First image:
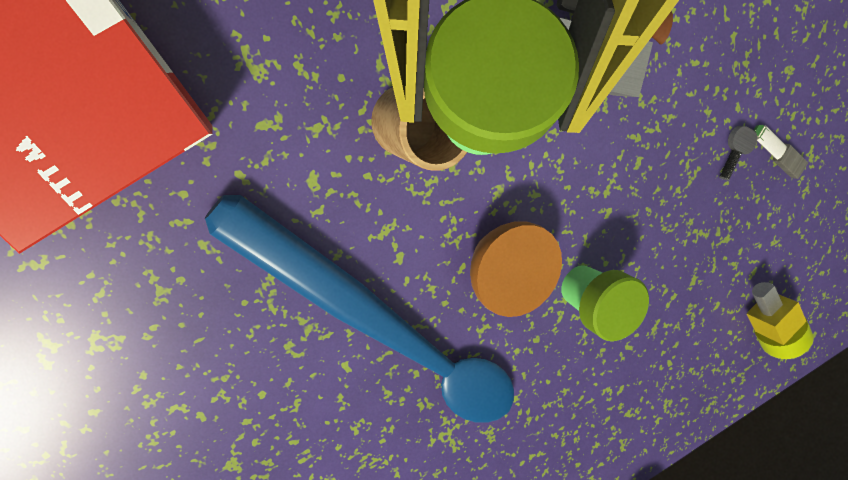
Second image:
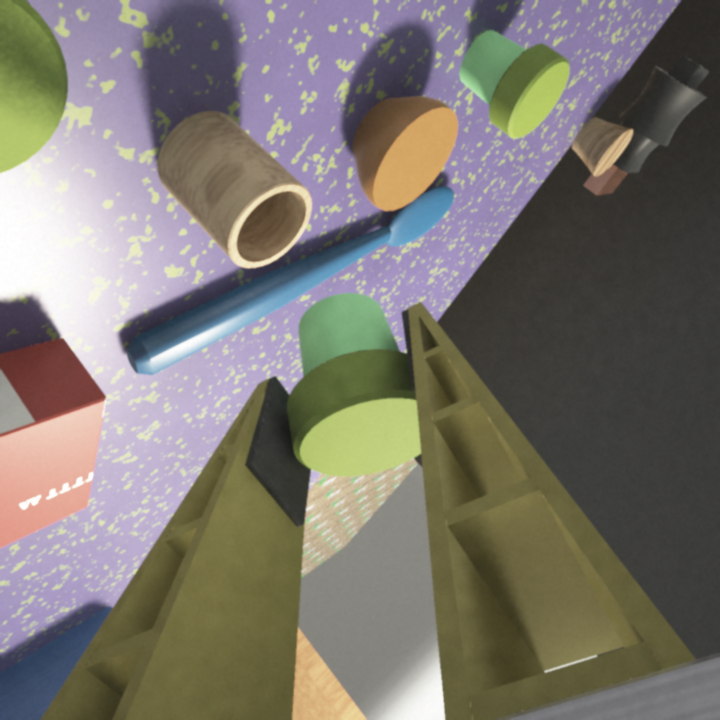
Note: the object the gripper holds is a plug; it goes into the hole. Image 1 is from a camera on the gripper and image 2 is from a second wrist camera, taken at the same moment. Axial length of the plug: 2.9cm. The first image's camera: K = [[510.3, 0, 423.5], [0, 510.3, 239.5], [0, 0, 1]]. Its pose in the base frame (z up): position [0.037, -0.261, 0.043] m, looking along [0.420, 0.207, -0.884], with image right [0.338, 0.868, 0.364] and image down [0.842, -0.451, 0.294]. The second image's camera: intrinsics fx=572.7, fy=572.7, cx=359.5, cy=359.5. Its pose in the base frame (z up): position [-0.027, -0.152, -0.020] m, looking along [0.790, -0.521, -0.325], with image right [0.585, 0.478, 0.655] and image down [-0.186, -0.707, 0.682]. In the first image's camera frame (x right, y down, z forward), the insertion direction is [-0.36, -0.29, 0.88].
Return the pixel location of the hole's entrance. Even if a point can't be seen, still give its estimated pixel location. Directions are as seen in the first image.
(438, 130)
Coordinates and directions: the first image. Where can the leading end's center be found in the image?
(480, 116)
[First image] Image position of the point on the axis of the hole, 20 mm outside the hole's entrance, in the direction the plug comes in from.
(468, 137)
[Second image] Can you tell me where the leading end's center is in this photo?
(341, 324)
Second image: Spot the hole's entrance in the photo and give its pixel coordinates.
(272, 228)
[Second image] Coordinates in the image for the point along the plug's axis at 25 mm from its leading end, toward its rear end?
(367, 424)
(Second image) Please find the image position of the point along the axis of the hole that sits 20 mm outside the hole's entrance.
(325, 281)
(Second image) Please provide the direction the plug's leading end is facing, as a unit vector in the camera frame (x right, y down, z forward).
[-0.21, -0.77, 0.60]
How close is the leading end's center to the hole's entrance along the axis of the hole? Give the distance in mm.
32.7 mm
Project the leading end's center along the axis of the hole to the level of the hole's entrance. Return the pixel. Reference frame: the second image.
(249, 229)
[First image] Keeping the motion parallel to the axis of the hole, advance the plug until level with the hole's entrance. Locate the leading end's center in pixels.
(429, 107)
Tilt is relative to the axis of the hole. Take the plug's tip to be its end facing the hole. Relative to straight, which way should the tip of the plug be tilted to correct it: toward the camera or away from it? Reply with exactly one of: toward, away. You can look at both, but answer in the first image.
toward
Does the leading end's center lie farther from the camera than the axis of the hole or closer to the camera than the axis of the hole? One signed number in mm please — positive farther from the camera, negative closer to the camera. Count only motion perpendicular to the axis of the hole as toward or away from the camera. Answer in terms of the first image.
-4.5
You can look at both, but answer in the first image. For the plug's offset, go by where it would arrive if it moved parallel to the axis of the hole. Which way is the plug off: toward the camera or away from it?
Toward the camera, 4.5 mm.
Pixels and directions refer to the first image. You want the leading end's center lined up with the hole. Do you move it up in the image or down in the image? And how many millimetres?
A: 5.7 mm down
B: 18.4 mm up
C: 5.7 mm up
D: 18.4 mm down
A
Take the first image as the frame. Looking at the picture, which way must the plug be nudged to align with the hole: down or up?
Down
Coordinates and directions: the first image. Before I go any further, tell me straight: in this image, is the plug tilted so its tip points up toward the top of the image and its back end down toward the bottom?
No
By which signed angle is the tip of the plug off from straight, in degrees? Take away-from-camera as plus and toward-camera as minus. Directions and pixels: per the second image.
+22°
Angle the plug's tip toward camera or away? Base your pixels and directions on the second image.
toward
